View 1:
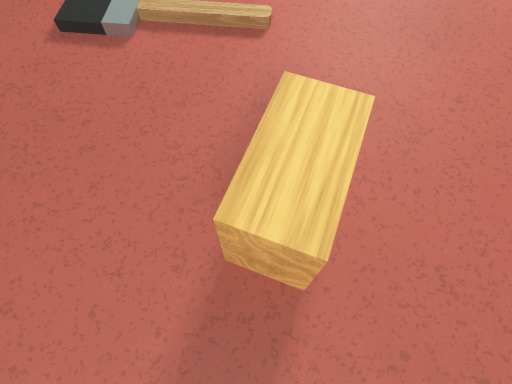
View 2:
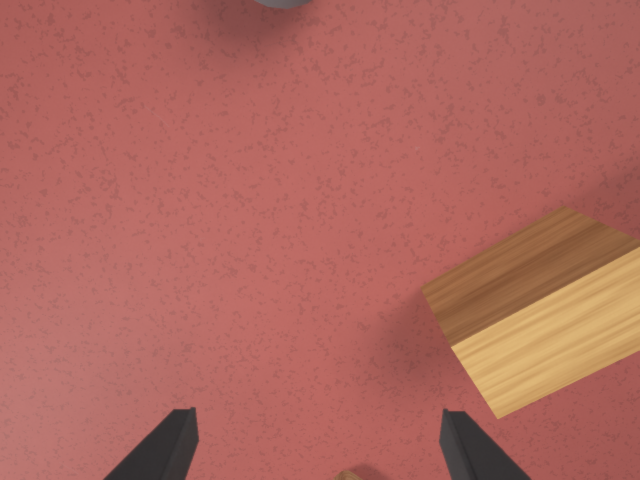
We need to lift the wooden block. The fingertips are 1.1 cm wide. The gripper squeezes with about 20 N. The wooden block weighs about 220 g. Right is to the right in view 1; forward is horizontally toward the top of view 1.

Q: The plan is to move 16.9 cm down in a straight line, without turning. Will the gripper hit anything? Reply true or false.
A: true
